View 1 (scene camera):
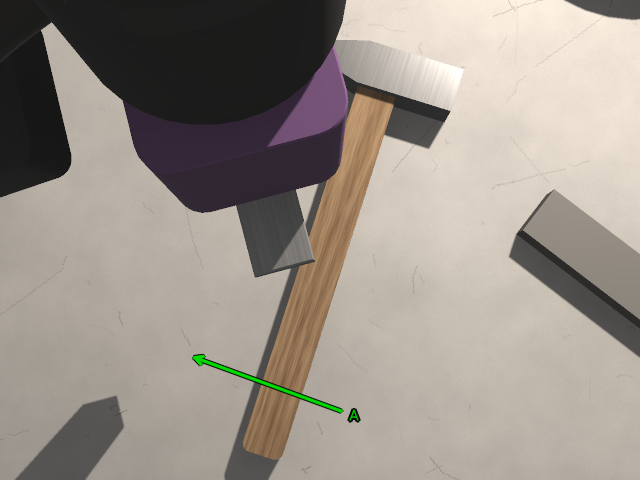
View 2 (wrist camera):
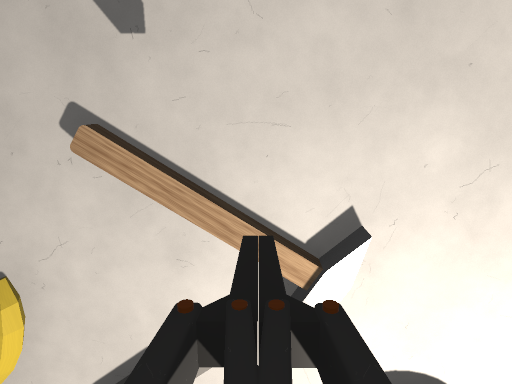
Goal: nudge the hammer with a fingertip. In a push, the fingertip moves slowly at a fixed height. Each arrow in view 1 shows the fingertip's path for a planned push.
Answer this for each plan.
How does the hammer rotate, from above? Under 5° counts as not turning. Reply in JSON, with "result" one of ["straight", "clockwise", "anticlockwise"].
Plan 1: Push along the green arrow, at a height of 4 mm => {"result": "clockwise"}
